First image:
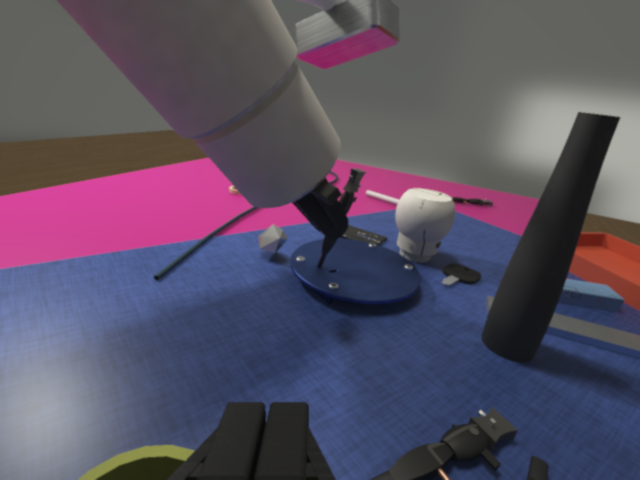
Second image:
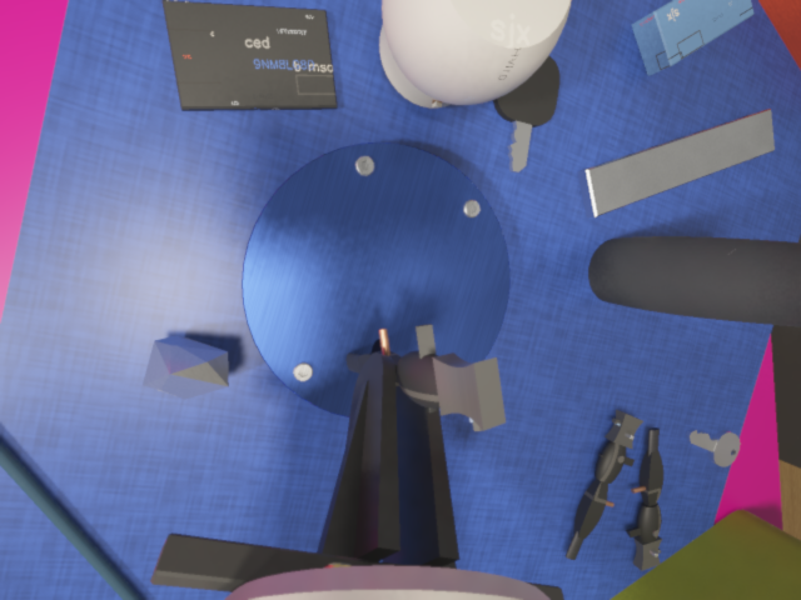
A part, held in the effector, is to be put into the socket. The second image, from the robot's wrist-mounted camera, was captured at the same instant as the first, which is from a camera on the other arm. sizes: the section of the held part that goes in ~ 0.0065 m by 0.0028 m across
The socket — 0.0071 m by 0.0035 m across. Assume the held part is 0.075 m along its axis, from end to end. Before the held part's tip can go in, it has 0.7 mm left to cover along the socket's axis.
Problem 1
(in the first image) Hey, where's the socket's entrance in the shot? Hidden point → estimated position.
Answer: (333, 270)

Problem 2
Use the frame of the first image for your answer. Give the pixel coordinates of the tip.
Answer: (319, 266)

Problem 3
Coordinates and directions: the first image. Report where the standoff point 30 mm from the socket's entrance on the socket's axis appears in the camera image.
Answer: (338, 232)

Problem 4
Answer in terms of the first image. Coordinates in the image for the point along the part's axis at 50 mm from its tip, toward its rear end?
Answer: (344, 204)

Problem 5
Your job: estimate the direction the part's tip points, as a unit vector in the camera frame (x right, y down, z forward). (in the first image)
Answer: [-0.35, 0.87, 0.35]

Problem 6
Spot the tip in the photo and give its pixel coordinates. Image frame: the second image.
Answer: (350, 361)

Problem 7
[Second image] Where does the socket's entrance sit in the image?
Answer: (377, 348)

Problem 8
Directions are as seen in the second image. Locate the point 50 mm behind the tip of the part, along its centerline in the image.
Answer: (424, 378)

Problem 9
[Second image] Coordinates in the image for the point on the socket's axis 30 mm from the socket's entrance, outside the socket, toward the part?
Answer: (404, 372)

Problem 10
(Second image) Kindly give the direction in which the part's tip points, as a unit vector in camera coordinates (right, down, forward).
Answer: [-0.47, 0.05, 0.88]

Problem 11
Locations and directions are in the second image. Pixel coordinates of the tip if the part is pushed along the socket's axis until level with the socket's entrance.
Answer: (349, 361)

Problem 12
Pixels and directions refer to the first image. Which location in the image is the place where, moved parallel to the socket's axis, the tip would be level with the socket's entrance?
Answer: (319, 267)

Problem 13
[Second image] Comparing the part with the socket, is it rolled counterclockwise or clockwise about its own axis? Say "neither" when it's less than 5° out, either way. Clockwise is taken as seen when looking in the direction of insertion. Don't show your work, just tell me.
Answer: counterclockwise

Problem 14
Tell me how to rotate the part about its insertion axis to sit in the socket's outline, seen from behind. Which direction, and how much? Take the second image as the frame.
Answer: Clockwise, 23 degrees

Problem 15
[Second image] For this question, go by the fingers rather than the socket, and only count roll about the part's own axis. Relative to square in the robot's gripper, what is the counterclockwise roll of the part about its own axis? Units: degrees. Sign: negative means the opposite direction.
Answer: 28

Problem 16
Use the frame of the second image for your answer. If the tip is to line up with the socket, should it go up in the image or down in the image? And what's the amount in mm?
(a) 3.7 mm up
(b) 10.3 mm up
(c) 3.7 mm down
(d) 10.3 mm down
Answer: a

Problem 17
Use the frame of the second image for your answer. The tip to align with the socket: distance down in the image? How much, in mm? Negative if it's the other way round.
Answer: -3.7

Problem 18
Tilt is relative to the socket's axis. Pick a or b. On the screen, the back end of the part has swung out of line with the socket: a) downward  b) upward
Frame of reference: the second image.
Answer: b

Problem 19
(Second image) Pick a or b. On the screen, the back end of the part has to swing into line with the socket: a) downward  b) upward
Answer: a

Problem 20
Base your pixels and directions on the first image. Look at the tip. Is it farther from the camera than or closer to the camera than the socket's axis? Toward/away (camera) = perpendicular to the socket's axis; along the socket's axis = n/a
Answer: farther

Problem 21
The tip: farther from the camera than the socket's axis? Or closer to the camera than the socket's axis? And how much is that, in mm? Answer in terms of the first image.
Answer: farther, 2.4 mm

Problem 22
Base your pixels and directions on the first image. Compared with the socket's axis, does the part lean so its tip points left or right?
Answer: left
